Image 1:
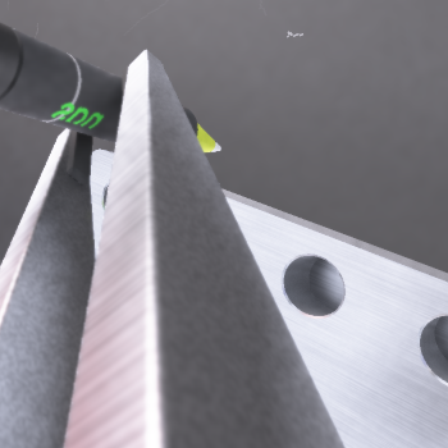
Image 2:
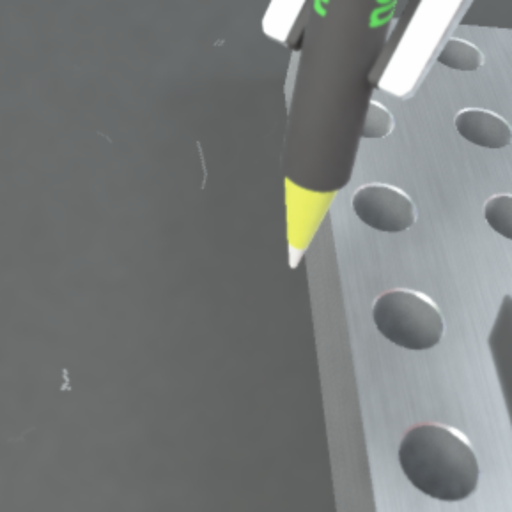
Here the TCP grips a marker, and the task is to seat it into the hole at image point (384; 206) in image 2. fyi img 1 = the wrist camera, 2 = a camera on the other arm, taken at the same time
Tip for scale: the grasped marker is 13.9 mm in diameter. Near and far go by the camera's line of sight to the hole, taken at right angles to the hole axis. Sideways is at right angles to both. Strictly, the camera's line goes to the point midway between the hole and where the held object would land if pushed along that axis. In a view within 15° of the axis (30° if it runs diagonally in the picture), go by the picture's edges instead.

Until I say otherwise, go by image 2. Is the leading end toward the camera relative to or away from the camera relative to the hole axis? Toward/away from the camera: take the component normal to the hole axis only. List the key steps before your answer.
Image 2: leading end at (293, 264), hole at (384, 206)
Image 1: leading end at (218, 148), hole at (312, 285)
Let g be the gap along the axis, d the offset away from image 2's camera, and s the offset to the right in image 2
s ≈ -15.3 mm
In image 2 it looks -17.8 mm out along the axis: 0.72 g + 0.69 d + 0.03 s = -17.8
In image 1 it looks 14.6 mm out along the axis: 0.3 g - 0.59 d + 0.75 s = 14.6
Solving: g = 12.3 mm, d = -37.9 mm
So: Toward
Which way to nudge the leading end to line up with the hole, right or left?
Right
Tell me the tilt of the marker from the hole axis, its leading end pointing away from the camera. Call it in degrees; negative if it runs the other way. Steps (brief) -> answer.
If it were straight, the marker would be seen about 42° from end-on
It's seen about 42° from end-on
Its rear end leans 42 - 42 = 0°
So: 0
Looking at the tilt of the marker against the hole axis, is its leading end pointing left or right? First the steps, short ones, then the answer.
Leading end at (293, 264)
50 mm back along its center line: (335, 78)
If it were straight, that would be at (342, 81)
The difference has a component of 8.0 px left
At about 5.68 px/mm, that's 8.0 / 5.68 = 1.4 mm
Its rear end leans asin(1.4 / 50) = 2° that way, so its leading end points right
So: Right
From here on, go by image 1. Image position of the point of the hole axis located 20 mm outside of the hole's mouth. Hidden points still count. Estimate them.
(285, 288)
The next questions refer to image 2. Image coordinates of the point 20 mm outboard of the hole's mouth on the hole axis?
(404, 147)
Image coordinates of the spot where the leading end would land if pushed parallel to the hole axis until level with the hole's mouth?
(283, 301)
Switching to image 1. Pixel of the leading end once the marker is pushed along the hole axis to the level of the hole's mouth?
(236, 154)
